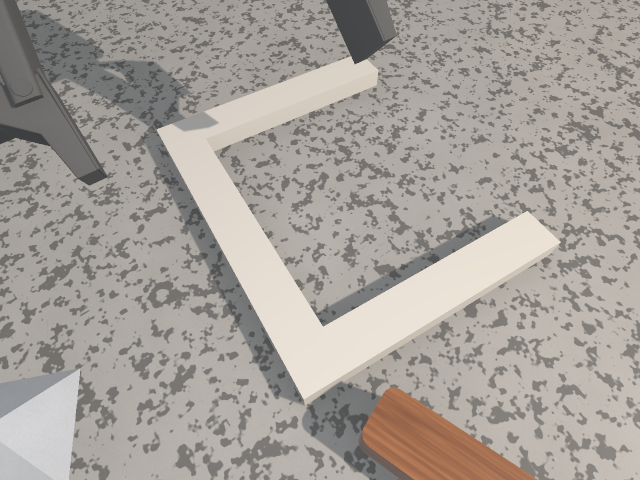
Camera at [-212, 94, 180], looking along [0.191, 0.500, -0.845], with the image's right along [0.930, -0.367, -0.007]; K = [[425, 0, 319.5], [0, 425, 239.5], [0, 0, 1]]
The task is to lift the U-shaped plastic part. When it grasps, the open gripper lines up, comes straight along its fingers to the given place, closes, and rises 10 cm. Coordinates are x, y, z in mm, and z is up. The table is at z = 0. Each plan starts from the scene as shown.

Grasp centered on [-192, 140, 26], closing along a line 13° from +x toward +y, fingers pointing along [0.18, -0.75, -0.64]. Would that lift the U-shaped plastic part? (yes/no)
no

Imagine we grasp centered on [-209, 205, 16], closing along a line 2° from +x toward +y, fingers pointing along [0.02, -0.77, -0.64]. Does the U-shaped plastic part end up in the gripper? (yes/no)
yes

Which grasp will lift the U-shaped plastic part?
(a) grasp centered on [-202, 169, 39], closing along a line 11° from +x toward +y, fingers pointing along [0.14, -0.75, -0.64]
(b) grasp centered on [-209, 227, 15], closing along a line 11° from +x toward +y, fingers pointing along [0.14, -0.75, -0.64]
(b)

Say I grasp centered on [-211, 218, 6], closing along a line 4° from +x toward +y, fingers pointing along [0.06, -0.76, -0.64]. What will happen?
A finger hits the table on the way in.

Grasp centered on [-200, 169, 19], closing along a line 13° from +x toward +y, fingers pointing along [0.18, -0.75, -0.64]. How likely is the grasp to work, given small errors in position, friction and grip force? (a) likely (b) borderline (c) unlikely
b
